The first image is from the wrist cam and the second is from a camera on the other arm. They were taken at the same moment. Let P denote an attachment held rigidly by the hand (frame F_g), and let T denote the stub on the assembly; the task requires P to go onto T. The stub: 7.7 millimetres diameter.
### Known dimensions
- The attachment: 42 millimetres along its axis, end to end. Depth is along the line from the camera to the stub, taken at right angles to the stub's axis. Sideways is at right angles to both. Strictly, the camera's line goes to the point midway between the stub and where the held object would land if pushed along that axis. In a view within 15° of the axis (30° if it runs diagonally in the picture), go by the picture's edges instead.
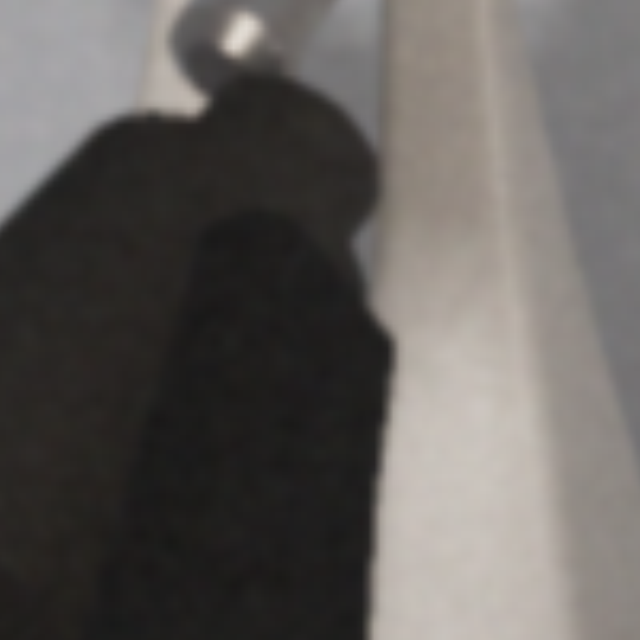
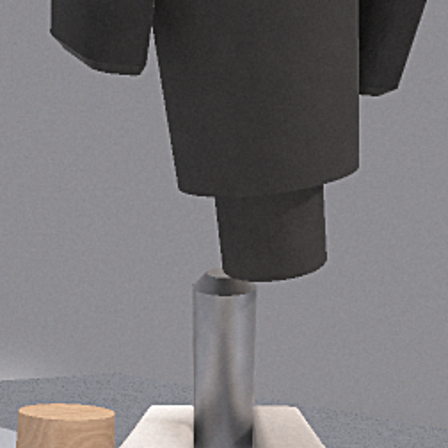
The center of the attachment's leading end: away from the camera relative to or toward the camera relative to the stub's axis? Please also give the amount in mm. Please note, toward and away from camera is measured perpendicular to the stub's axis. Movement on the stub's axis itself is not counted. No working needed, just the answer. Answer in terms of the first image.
0 mm

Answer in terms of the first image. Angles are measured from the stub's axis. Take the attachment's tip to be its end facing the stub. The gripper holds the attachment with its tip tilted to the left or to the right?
The tip is tilted to the right.
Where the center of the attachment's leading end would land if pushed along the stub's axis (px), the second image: (274, 280)
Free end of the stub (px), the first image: (215, 73)

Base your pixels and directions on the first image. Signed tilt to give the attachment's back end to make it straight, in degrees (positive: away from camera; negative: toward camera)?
-4°

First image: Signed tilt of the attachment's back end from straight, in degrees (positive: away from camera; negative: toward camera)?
+4°
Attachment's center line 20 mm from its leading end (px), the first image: (127, 357)
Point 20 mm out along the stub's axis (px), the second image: (227, 87)
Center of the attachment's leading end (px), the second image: (274, 266)
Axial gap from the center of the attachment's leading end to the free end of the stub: 2 mm
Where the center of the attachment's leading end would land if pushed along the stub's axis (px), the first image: (304, 134)
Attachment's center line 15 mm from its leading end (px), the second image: (263, 125)
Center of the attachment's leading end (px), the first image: (295, 151)
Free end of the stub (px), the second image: (225, 272)
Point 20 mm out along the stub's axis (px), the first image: (80, 278)

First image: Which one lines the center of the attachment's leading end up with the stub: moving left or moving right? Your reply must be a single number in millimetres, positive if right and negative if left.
-6

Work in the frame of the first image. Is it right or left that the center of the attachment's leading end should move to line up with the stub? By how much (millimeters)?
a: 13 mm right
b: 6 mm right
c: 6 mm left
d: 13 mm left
c
